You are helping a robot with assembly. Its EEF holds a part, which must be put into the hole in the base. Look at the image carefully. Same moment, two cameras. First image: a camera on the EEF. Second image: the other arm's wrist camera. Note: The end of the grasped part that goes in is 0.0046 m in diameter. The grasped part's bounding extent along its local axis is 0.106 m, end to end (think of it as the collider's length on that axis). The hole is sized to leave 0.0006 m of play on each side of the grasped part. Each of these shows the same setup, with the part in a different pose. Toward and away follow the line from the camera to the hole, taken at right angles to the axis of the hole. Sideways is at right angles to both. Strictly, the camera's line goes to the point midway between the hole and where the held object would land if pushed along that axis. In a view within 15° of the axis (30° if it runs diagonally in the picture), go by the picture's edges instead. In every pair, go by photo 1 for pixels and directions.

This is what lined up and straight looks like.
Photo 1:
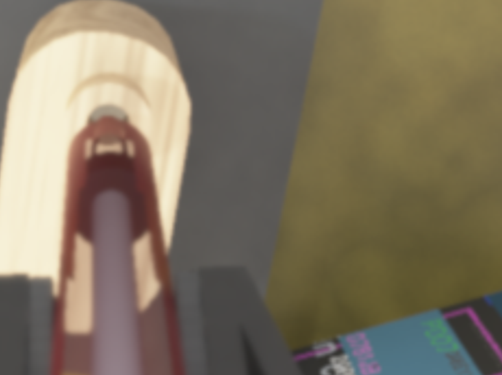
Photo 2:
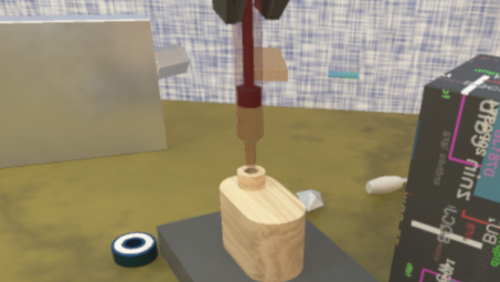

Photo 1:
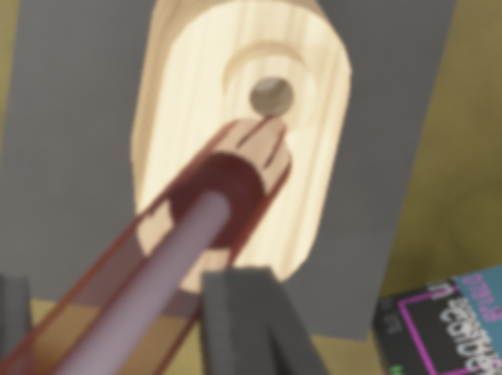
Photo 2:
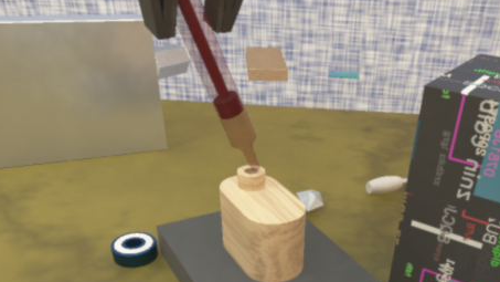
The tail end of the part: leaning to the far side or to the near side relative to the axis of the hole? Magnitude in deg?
near side, 13.0 degrees
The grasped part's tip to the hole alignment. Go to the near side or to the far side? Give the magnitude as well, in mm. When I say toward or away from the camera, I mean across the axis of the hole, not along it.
near side, 3.2 mm
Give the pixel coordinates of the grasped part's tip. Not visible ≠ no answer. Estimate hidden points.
(273, 128)
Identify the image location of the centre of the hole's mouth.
(271, 97)

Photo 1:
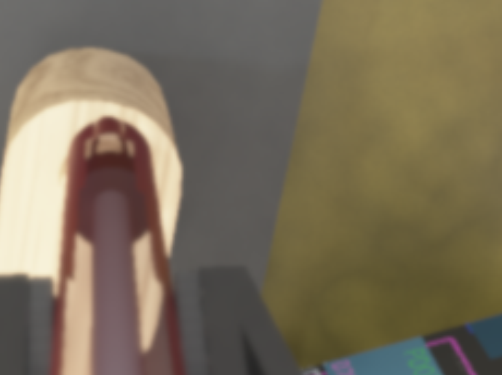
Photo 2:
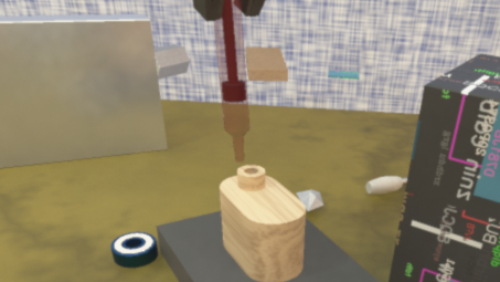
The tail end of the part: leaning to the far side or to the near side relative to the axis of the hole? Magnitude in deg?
near side, 3.2 degrees
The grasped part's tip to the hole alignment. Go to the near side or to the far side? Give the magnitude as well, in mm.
far side, 9.4 mm
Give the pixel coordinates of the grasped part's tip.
(108, 128)
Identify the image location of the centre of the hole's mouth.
(101, 194)

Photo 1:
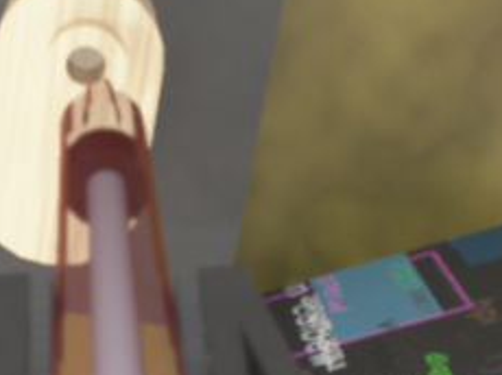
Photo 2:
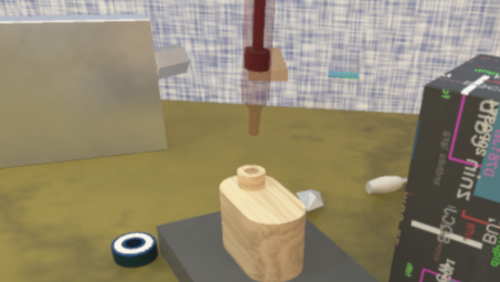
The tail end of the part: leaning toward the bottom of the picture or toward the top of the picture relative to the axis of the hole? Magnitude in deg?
down, 4.9 degrees
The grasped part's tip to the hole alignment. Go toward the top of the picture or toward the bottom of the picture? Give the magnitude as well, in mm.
down, 0.4 mm
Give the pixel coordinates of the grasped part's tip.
(99, 90)
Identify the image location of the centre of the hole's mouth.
(85, 65)

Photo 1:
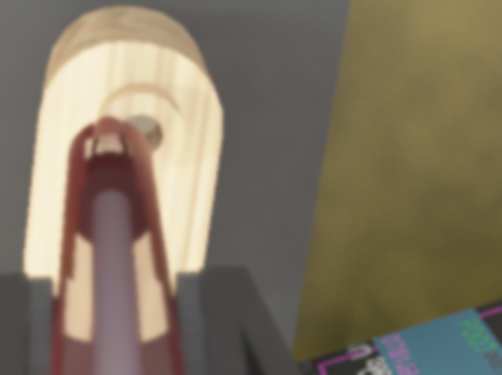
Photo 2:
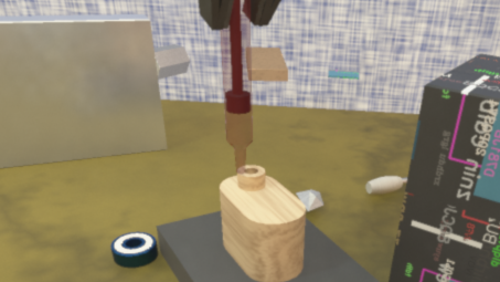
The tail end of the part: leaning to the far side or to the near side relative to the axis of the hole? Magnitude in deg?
0.0 degrees
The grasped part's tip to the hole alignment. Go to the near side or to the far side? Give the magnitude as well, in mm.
far side, 1.3 mm
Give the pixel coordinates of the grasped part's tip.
(108, 128)
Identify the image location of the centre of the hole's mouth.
(140, 135)

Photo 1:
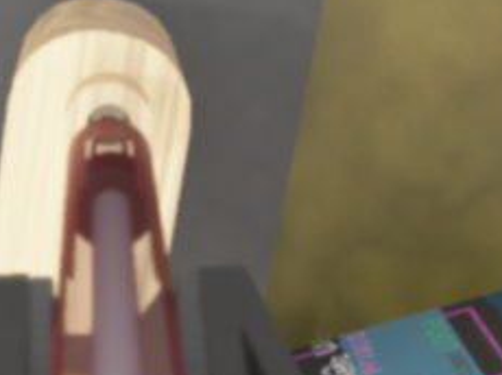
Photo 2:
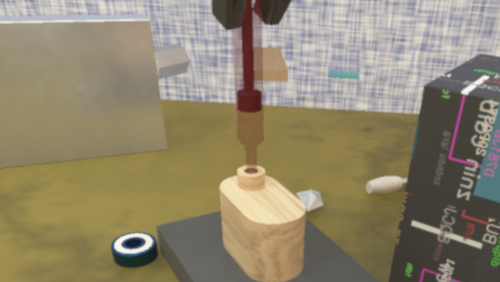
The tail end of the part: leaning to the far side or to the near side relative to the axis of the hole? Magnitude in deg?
near side, 0.3 degrees
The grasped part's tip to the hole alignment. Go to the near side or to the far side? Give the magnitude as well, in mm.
near side, 0.4 mm
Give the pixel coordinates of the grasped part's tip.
(108, 128)
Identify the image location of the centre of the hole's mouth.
(108, 125)
